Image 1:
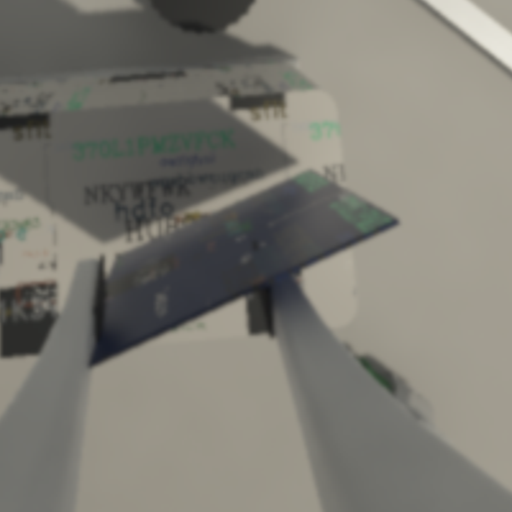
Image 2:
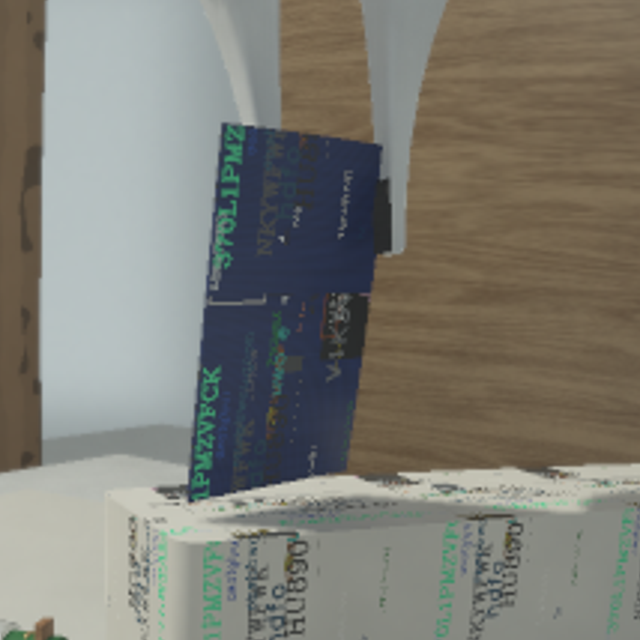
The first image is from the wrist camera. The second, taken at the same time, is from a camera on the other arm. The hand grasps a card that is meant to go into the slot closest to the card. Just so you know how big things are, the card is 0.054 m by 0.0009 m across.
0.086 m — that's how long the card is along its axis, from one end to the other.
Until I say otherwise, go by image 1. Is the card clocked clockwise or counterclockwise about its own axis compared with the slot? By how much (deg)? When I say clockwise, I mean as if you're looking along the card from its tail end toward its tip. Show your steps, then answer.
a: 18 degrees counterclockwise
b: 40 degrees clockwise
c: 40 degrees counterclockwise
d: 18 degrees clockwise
Across its tip, its midline runs from (121, 255) to (306, 172)
Matched to the slot, that would run from (115, 221) to (315, 204)
So it's rolled about 18° counterclockwise
Answer: a

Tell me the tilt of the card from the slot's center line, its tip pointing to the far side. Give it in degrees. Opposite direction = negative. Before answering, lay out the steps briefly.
Tip at (215, 213)
50 mm back along its center line: (226, 250)
If it were straight, that would be at (232, 296)
The difference has a component of 44.5 px to the near side
At about 5.61 px/mm, that's 44.5 / 5.61 = 7.9 mm
Its tail end leans asin(7.9 / 50) = 9° that way, so its tip points to the far side
Answer: 9

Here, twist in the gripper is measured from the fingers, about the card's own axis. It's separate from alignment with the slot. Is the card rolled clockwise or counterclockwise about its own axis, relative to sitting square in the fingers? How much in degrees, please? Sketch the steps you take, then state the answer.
Across its tip, its midline runs from (121, 255) to (306, 172)
Square in the fingers, that would run from (115, 222) to (315, 204)
So it's rolled about 17° counterclockwise
Answer: 17 degrees counterclockwise

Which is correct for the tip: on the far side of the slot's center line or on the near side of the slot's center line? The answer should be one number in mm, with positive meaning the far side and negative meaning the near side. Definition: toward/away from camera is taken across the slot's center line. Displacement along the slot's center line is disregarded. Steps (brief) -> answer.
Image 1: tip at (215, 213), slot at (219, 248)
Image 2: tip at (271, 485), slot at (251, 498)
Let g be the gap along the axis, d the offset away from image 1's camera, and s the offset to the right in image 1
s ≈ 0.8 mm
In image 1 it looks -7.8 mm out along the axis: 0.32 g + 0.95 d - 0.01 s = -7.8
In image 2 it looks 3.4 mm out along the axis: 0.98 g + 0.18 d - 0.12 s = 3.4
Solving: g = 5.4 mm, d = -10.0 mm
Answer: -10.0
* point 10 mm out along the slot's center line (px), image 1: (222, 262)
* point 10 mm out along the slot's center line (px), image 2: (252, 460)
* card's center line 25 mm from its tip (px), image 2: (283, 388)
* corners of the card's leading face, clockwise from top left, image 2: (190, 501), (340, 471), (342, 472), (193, 502)
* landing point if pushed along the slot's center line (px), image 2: (271, 506)
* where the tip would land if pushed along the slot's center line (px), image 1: (214, 206)

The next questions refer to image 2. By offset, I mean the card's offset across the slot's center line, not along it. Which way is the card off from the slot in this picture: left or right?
right

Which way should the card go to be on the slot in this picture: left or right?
left

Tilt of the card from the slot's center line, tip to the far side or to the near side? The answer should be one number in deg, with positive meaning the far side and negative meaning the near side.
8

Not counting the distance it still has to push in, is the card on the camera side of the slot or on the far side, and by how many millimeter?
On the camera side, 8.9 mm.
